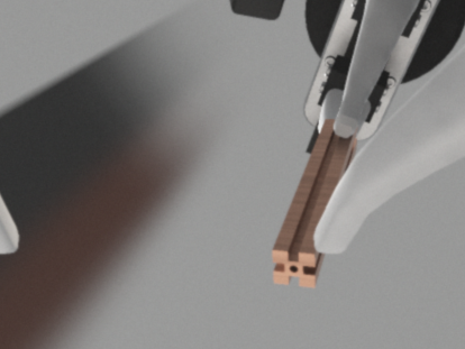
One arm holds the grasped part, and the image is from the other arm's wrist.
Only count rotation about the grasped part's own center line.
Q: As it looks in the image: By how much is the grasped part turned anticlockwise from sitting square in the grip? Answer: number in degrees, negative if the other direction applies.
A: 19.8
